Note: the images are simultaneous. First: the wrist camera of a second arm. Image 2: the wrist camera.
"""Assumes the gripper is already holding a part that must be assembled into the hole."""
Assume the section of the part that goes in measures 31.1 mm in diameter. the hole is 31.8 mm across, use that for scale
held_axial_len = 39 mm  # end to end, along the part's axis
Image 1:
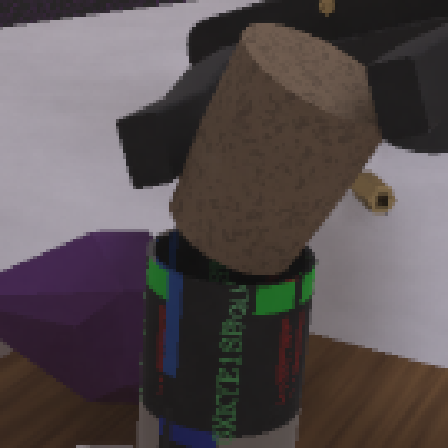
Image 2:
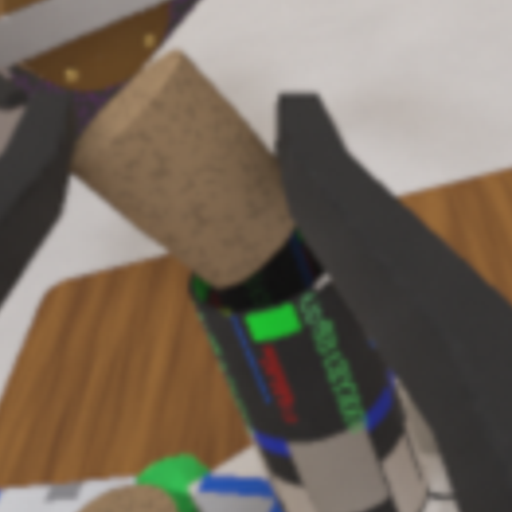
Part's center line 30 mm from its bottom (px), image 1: (300, 109)
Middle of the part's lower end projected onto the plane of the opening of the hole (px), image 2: (264, 257)
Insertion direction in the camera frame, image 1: [-0.07, 0.95, 0.29]
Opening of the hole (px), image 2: (265, 262)
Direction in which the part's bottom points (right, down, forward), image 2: [0.70, 0.68, 0.22]
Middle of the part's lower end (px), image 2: (255, 234)

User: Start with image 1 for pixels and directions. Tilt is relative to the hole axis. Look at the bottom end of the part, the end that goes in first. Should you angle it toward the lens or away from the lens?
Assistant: toward

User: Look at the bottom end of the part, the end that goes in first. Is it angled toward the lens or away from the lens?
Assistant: away
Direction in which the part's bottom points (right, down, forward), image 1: [-0.43, 0.79, 0.44]

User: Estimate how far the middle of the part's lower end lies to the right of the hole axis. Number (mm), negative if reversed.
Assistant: -0.4
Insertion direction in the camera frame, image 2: [0.35, 0.87, 0.36]
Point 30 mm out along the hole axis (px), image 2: (217, 138)
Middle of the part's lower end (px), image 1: (231, 230)
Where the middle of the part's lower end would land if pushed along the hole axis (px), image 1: (229, 256)
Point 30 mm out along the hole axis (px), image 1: (243, 110)

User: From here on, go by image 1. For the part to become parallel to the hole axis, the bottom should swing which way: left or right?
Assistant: Right
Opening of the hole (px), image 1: (231, 253)

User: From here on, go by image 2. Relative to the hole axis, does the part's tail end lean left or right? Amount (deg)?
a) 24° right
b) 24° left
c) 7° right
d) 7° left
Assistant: b
